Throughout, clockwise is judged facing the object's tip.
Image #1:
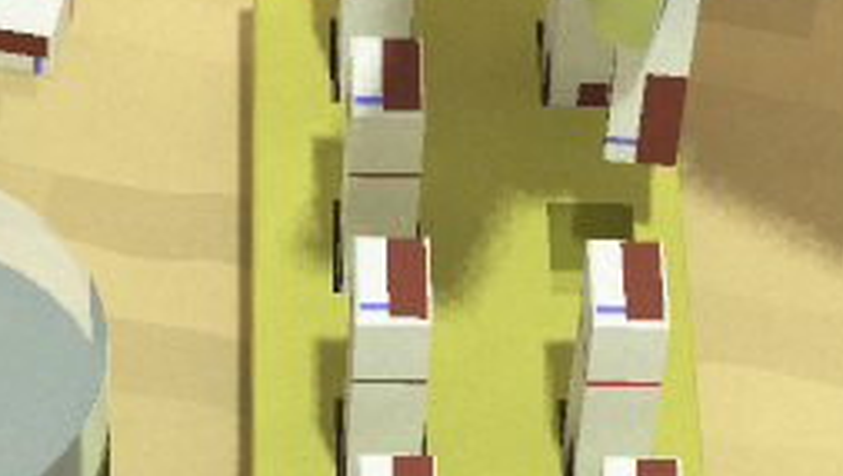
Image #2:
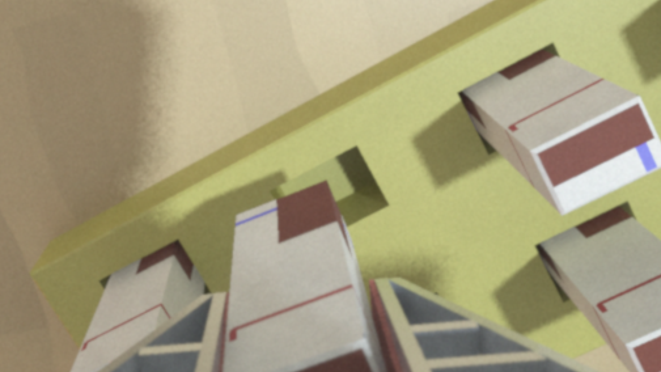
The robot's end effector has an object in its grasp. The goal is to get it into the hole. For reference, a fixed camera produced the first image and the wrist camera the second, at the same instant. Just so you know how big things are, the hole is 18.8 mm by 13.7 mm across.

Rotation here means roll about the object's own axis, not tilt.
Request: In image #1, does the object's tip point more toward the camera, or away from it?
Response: Away

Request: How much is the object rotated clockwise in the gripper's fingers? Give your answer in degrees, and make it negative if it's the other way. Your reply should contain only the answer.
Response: +16.6

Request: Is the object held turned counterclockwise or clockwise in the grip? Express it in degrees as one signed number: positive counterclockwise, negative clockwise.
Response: -16.6
